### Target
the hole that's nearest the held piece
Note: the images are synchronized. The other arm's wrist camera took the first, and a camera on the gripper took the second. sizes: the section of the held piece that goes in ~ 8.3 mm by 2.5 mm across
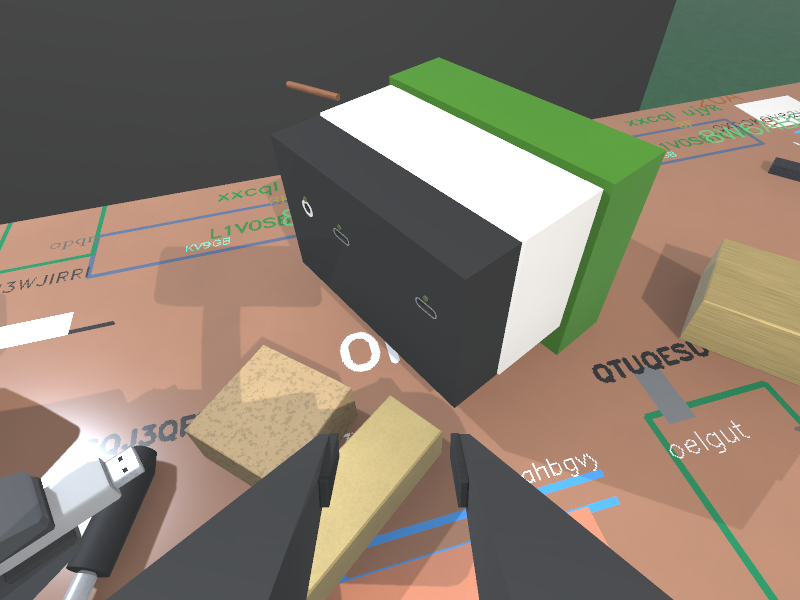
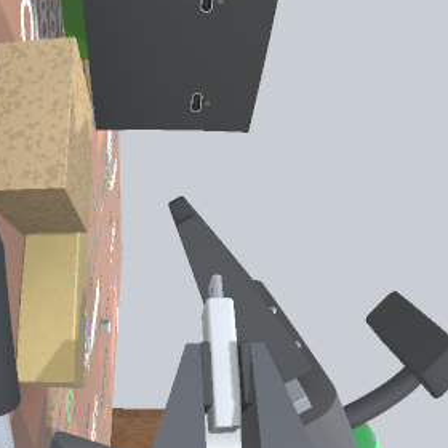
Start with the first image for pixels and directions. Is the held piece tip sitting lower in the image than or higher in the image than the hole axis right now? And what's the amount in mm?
higher, 8.1 mm
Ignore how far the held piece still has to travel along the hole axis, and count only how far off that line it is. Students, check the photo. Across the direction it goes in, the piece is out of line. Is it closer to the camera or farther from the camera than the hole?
Farther
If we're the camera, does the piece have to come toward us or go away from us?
toward us
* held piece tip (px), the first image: (138, 458)
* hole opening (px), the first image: (425, 308)
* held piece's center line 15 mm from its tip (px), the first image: (75, 497)
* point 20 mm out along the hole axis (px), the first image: (373, 342)
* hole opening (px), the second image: (196, 102)
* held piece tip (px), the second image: (214, 281)
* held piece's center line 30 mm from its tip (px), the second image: (222, 396)
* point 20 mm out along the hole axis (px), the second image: (200, 137)
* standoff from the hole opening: 85.4 mm
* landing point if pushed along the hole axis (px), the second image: (192, 79)
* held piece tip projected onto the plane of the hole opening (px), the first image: (402, 292)
